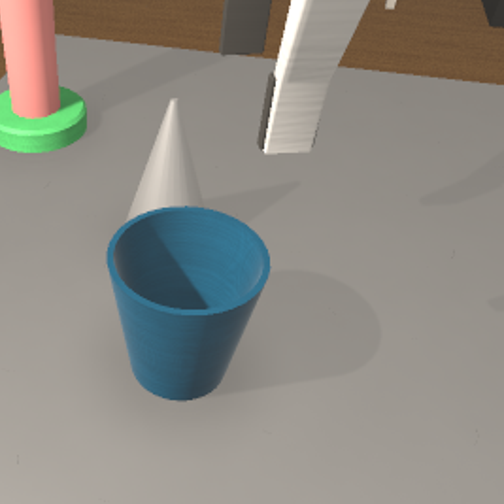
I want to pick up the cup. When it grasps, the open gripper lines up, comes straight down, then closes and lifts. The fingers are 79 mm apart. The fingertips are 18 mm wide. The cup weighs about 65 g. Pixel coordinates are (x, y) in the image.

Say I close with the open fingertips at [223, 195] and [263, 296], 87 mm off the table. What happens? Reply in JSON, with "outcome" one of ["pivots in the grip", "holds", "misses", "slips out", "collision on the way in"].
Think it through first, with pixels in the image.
Way in: clear.
Between the pads: nothing. They close 2 mm short of it.
Answer: {"outcome": "misses"}
